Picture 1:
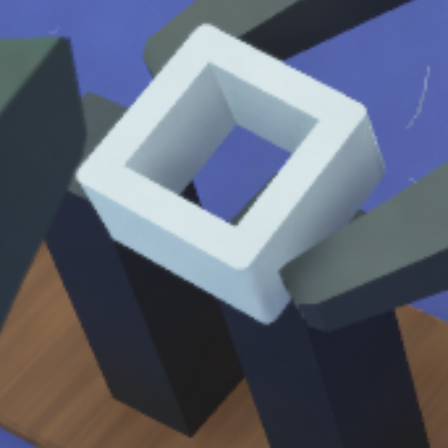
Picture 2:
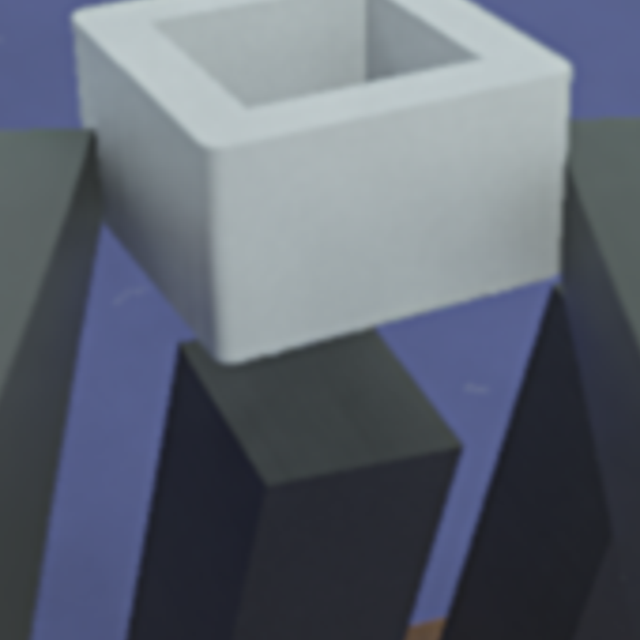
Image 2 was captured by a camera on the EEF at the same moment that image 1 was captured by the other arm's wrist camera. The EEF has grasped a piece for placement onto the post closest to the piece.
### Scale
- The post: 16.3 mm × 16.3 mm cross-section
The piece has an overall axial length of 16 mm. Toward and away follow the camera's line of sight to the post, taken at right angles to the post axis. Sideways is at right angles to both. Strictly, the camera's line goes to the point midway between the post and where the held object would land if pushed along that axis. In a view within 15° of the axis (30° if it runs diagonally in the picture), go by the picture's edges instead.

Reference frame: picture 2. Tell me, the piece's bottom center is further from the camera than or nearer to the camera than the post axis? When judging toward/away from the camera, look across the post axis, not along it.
Further
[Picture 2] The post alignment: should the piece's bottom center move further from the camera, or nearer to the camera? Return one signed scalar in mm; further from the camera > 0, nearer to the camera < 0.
-4
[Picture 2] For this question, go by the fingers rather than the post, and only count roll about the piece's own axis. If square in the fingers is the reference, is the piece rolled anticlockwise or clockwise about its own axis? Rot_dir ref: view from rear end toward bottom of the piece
Anticlockwise
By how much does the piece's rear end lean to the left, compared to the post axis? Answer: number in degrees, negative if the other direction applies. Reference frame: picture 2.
12
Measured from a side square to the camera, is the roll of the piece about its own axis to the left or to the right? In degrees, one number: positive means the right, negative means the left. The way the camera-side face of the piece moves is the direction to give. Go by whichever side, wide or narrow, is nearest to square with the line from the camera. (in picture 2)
25
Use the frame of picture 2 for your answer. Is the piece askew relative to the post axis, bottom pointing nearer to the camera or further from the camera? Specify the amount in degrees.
5 degrees nearer
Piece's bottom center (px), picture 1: [249, 202]
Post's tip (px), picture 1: [286, 232]
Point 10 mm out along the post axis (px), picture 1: [271, 183]
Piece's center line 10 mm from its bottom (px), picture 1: [232, 164]
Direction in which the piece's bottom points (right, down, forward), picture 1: [0.03, 0.50, 0.87]
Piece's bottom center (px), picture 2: [315, 239]
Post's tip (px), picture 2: [319, 392]
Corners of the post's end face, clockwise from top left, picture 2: [177, 341], [364, 312], [464, 445], [267, 485]
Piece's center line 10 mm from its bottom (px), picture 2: [312, 114]
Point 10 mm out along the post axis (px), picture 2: [344, 286]
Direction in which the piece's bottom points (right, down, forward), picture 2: [0.02, 0.88, 0.47]
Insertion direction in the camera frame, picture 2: [-0.18, 0.82, 0.55]
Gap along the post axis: 11 mm
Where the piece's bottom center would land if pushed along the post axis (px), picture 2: [289, 355]
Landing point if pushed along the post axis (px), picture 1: [266, 256]
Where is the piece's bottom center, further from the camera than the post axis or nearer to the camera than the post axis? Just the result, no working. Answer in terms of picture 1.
Nearer
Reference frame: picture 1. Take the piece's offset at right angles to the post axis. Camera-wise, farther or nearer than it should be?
Nearer
